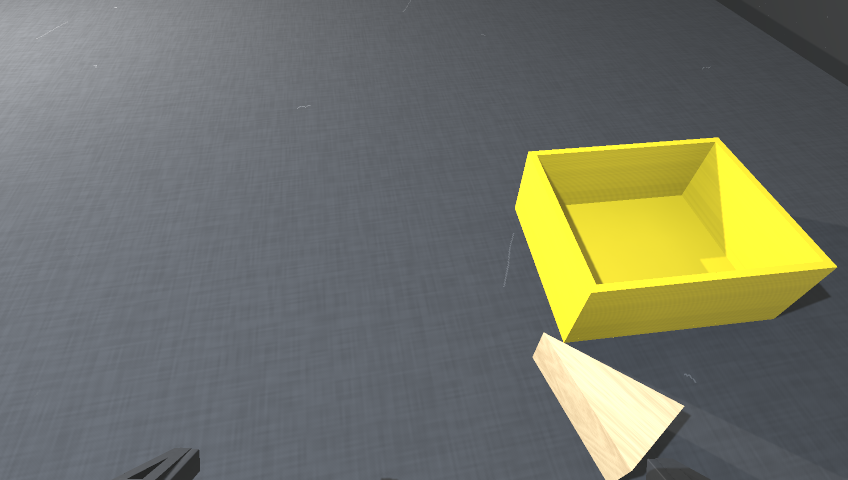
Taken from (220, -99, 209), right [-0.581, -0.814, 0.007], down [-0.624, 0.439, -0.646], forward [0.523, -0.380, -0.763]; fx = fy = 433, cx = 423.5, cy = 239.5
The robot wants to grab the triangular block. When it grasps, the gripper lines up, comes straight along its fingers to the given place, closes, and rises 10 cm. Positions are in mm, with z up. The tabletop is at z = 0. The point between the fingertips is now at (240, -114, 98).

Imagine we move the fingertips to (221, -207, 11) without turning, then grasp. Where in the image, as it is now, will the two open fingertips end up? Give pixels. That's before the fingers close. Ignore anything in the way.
(499, 416) and (732, 421)

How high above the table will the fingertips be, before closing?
11 mm

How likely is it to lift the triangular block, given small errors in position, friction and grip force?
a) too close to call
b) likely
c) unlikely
a

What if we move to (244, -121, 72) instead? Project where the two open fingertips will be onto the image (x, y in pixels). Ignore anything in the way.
(253, 458) and (614, 465)

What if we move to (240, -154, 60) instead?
(364, 413) and (674, 419)

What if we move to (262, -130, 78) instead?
(255, 383) and (591, 390)

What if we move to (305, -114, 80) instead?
(162, 305) and (464, 311)

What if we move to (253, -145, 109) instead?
(289, 329) and (696, 337)

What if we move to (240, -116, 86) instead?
(226, 466) and (631, 475)

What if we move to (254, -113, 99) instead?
(178, 410) and (599, 419)
